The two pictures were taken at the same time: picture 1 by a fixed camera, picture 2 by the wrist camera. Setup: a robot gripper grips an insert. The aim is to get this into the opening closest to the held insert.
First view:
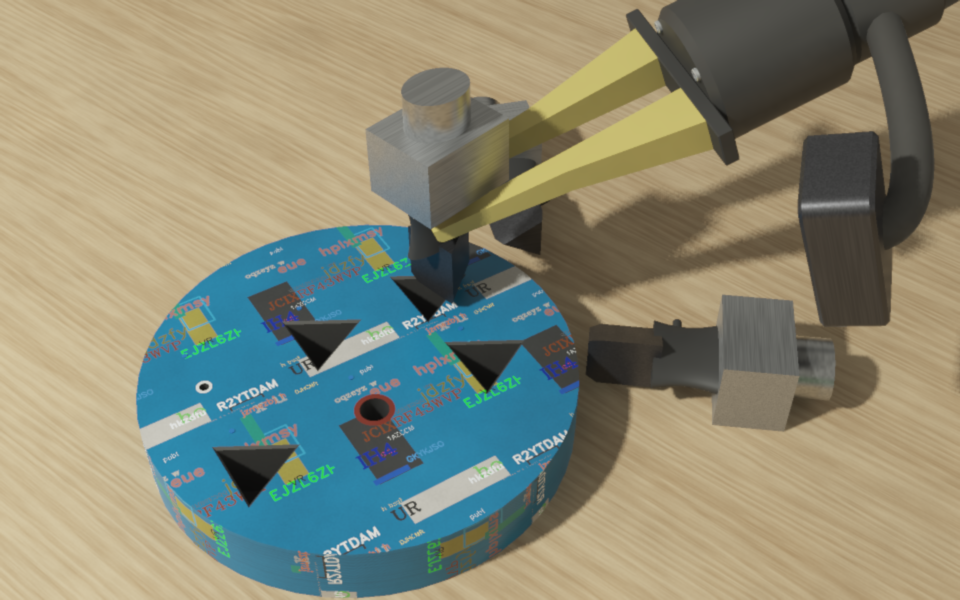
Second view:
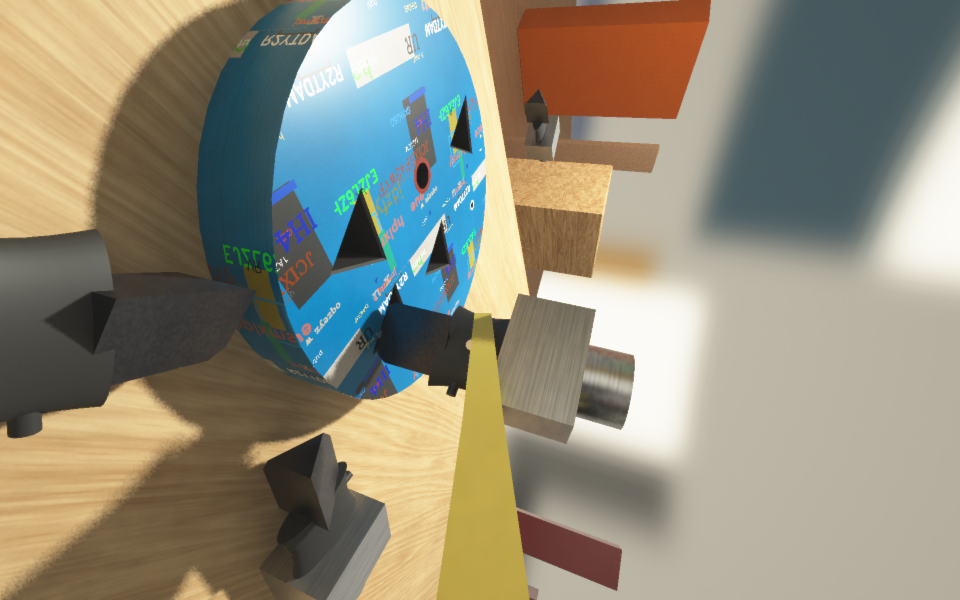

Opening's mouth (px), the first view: (427, 290)
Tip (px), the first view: (445, 285)
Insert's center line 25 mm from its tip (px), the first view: (442, 239)
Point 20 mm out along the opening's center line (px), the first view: (426, 255)
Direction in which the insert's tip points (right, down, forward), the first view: [0.01, 0.73, 0.69]
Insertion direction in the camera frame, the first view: [-0.01, 0.71, 0.71]
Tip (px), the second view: (389, 328)
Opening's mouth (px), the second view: (394, 321)
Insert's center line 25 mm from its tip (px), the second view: (442, 342)
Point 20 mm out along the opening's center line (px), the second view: (434, 331)
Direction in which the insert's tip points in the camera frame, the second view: [-0.94, -0.20, 0.27]
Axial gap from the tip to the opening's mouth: 2.3 mm
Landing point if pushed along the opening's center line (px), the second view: (385, 327)
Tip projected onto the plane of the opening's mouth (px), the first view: (445, 289)
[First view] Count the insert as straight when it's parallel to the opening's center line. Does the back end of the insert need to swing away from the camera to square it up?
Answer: No
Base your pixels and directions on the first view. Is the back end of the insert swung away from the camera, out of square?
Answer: Yes
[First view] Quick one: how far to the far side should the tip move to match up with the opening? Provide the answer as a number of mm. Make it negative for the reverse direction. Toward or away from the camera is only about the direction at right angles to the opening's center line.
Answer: -0.3
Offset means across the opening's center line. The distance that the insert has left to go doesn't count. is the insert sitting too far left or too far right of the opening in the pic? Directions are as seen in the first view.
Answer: too far right
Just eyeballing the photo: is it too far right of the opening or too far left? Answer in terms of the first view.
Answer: It's too far right.
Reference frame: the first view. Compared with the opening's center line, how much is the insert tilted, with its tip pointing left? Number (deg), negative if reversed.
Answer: -1
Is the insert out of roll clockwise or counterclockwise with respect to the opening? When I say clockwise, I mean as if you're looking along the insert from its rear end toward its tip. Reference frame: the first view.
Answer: Counterclockwise
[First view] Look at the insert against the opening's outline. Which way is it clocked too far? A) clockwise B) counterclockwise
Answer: B
